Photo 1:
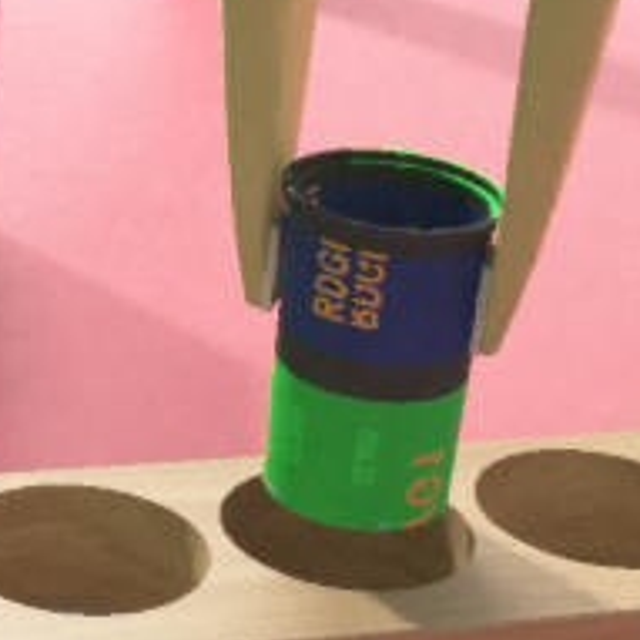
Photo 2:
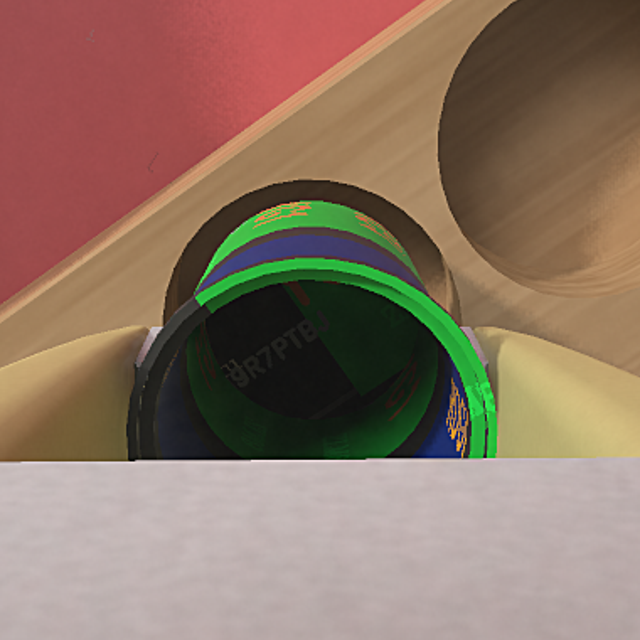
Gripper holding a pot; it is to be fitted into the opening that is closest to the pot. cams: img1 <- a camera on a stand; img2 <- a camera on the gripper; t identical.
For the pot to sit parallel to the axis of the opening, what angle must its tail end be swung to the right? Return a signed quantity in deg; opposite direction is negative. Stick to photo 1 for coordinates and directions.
0
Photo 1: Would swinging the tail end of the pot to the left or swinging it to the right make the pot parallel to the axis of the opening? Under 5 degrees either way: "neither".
neither
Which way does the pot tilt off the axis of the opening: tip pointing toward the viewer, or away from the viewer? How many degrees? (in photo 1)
0 degrees
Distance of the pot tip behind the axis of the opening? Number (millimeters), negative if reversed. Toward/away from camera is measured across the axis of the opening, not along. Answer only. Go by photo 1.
4
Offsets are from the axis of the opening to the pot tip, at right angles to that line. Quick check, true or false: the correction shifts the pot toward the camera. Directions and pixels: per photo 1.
True
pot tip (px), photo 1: (355, 484)
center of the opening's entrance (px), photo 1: (347, 526)
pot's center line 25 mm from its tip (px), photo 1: (372, 356)
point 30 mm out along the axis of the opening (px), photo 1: (367, 372)
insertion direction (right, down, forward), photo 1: [-0.09, 0.93, 0.36]
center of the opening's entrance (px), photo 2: (313, 332)
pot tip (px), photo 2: (312, 316)
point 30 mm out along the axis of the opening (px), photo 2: (314, 390)
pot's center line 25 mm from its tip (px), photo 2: (313, 362)
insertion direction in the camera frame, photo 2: [-0.07, -0.39, 0.92]
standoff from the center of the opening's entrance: 6 mm
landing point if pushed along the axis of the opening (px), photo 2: (312, 306)
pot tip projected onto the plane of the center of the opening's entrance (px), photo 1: (351, 516)
